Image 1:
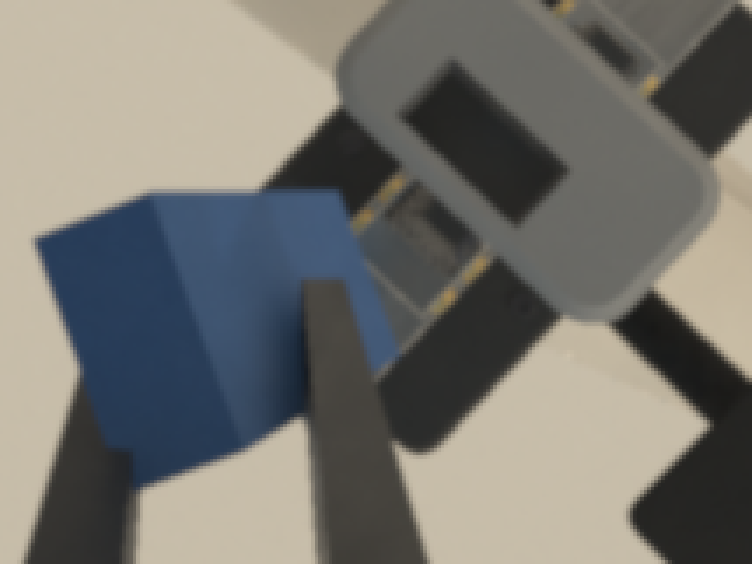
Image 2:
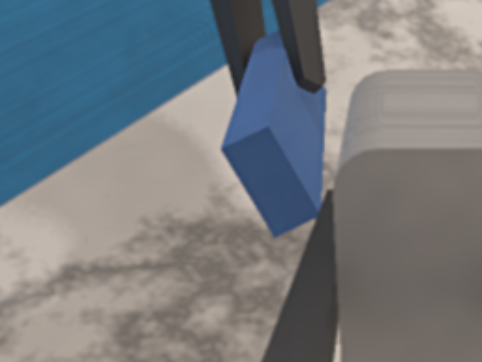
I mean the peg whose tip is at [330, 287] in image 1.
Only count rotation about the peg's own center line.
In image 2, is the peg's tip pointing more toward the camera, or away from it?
Toward

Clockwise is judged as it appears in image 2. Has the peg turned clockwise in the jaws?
Yes

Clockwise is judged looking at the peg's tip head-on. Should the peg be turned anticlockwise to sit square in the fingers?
Yes

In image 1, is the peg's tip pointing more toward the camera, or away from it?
Away
